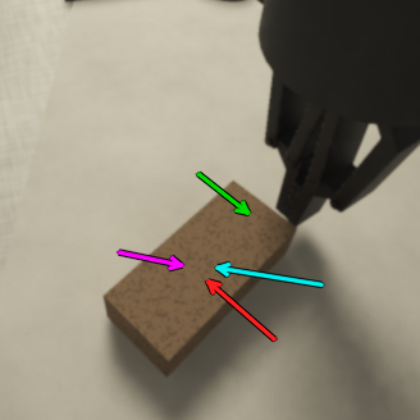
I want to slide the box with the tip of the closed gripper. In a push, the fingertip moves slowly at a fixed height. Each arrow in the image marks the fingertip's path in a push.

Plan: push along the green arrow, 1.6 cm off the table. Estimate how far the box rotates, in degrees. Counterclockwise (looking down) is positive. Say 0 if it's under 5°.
-20
